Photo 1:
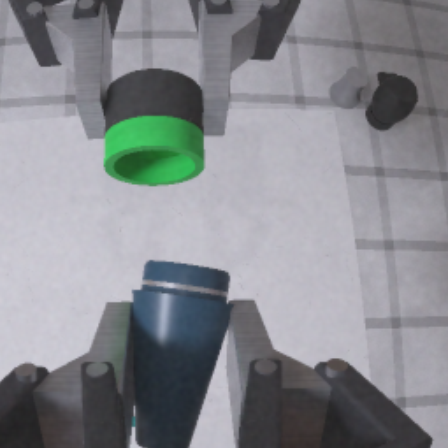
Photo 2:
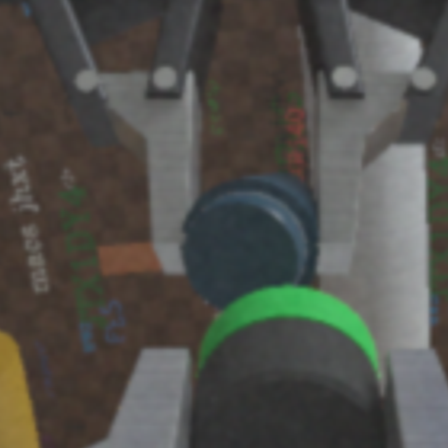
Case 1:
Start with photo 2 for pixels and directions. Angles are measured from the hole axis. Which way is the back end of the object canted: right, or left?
It's canted right.
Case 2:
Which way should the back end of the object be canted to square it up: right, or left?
It should be canted left.
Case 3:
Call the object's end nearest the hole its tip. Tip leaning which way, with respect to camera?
Toward the camera.
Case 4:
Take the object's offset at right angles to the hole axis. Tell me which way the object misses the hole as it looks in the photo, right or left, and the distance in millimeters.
Left, 9 millimeters
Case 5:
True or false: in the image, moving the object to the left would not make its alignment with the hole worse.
False
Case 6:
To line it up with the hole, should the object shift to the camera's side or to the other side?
the other side
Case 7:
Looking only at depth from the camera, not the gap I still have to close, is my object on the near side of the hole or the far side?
It's on the near side.
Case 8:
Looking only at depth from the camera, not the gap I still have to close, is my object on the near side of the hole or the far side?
It's on the near side.
